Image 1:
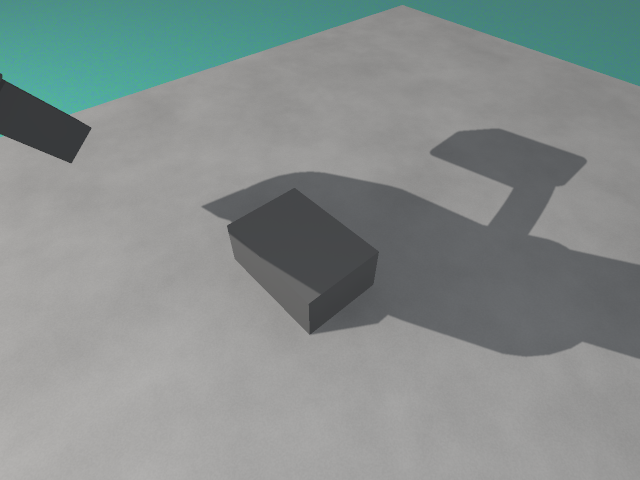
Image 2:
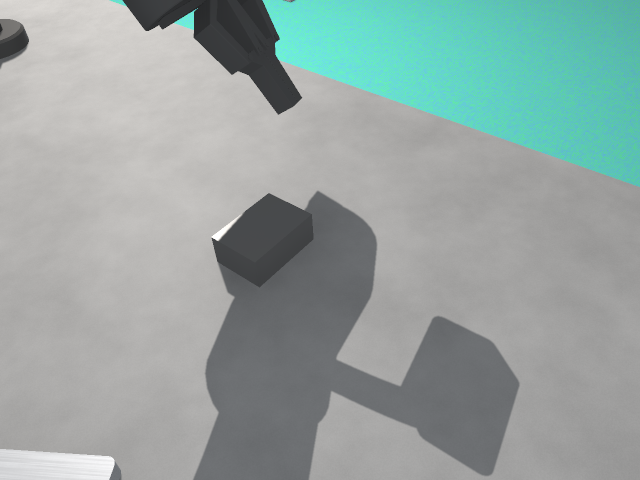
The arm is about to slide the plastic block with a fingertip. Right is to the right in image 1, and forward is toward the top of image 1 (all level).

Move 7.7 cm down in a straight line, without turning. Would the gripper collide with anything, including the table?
Yes.
